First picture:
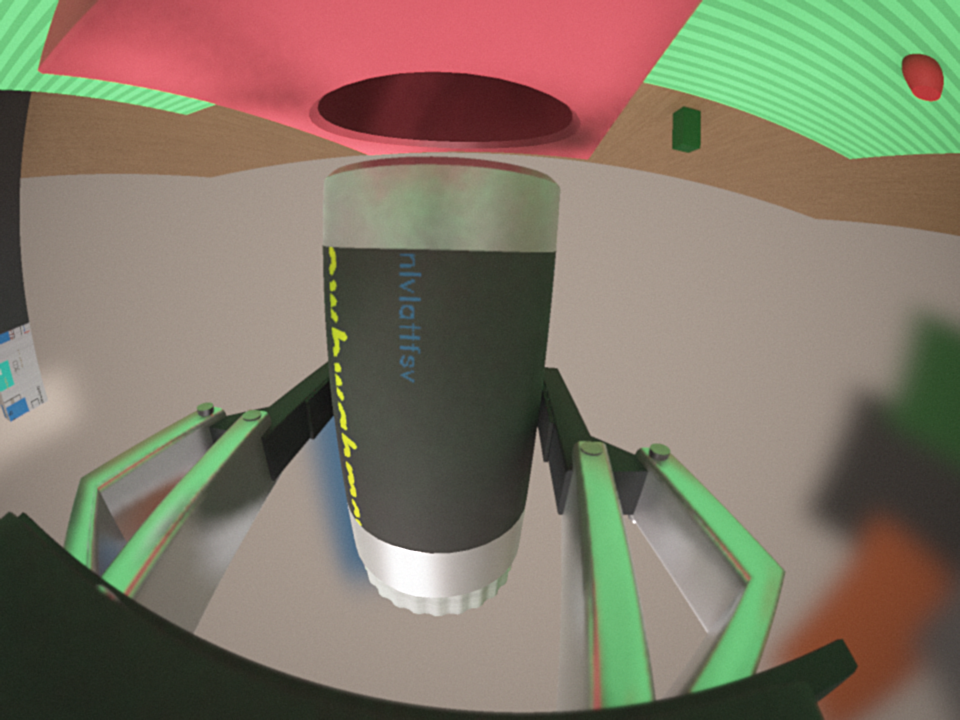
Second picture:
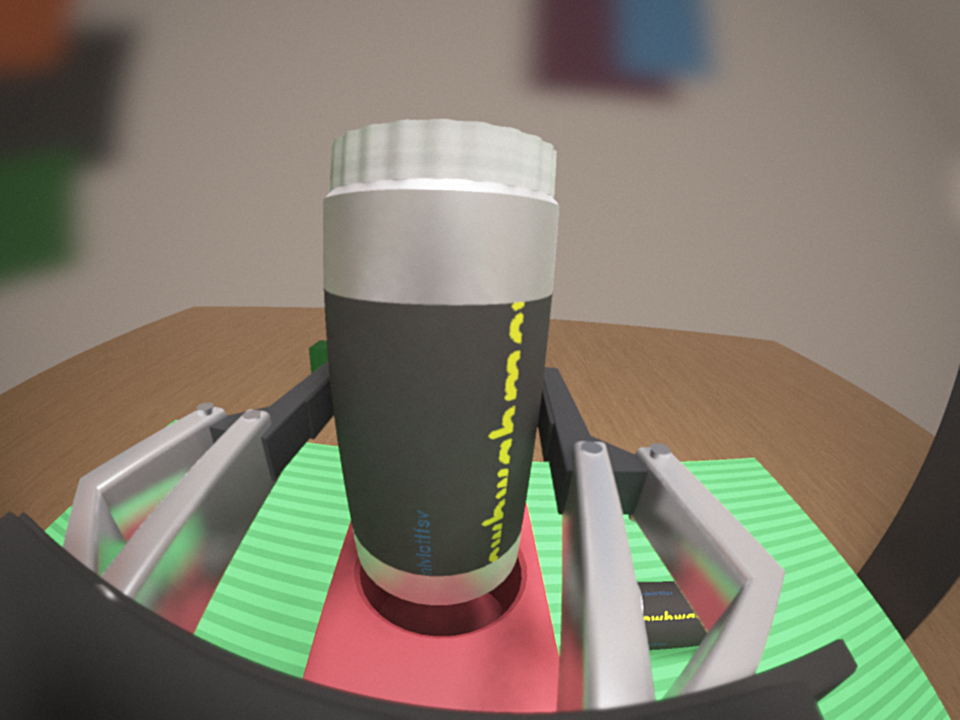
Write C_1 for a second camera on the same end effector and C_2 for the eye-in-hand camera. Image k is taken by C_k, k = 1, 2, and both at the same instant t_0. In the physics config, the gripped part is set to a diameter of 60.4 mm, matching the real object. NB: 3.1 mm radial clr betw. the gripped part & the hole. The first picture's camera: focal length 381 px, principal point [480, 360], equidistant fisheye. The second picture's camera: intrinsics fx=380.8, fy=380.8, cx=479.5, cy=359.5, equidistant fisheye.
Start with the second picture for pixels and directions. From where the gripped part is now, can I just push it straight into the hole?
Yes. It's lined up and straight, so push it straight in.
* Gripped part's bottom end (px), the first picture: [442, 176]
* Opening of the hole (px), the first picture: [444, 121]
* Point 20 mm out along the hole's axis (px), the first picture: [440, 193]
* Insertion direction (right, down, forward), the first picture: [0.05, -0.94, -0.33]
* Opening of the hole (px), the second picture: [440, 565]
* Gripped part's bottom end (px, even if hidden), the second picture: [437, 543]
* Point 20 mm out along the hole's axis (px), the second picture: [440, 532]
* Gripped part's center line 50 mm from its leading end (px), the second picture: [436, 432]
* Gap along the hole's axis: 15.6 mm
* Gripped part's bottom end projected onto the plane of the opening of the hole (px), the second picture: [438, 568]
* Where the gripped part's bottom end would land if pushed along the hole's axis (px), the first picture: [446, 120]
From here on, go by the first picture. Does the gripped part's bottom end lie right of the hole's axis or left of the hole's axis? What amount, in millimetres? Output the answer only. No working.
Right, 0.4 mm
